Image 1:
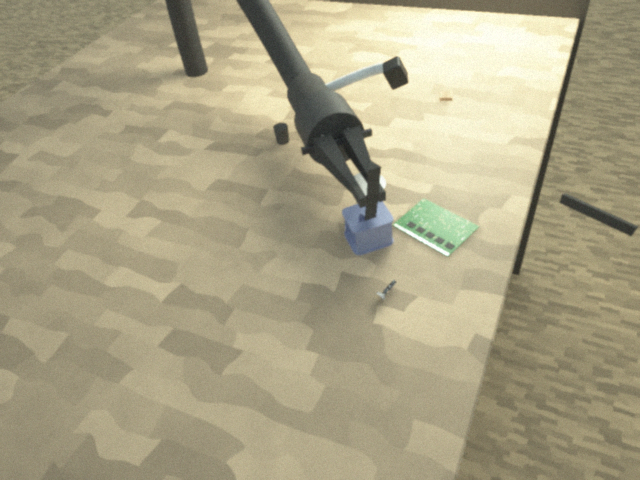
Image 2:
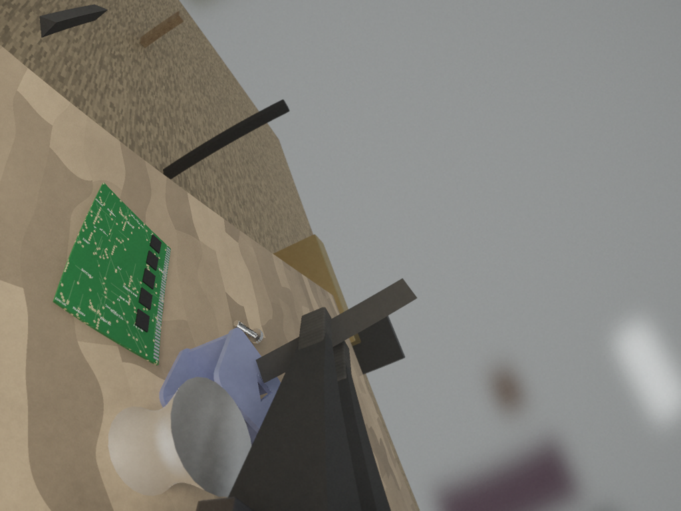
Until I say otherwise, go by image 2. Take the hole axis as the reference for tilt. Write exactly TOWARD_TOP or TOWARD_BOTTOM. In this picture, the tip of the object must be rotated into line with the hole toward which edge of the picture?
TOWARD_TOP
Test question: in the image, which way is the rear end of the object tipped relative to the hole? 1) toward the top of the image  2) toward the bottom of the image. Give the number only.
1
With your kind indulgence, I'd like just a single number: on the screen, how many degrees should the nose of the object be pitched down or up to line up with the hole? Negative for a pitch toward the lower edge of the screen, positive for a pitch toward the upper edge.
+7°
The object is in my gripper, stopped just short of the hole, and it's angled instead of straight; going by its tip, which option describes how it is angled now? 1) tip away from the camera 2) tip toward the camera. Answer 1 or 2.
2
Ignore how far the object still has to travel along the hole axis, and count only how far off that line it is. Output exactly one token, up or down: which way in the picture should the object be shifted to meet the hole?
down
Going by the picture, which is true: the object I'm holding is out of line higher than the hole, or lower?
higher
